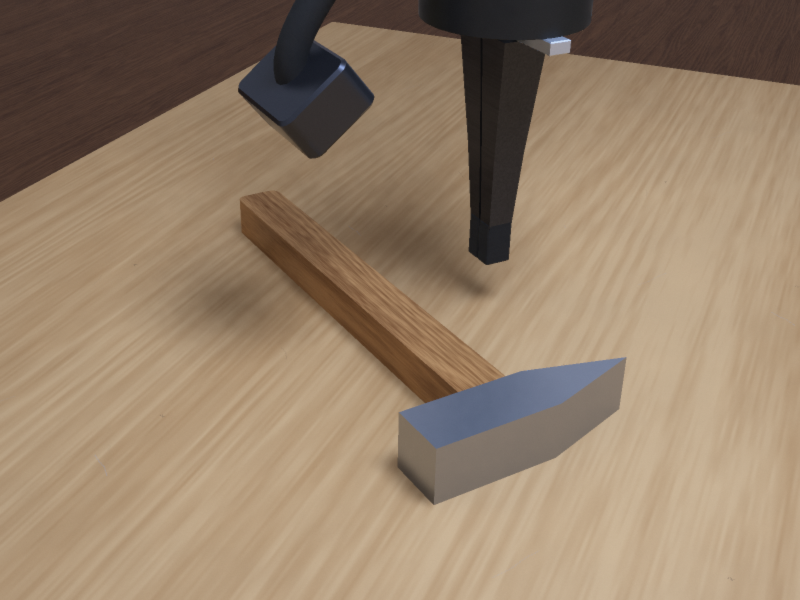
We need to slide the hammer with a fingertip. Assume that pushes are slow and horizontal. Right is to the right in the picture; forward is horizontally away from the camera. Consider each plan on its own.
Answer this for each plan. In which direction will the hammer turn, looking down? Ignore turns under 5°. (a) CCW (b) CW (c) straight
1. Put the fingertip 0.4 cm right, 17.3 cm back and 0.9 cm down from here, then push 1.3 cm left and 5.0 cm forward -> c
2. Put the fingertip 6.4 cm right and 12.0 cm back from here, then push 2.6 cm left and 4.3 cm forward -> a
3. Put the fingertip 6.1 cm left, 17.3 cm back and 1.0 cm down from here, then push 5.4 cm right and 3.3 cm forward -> a
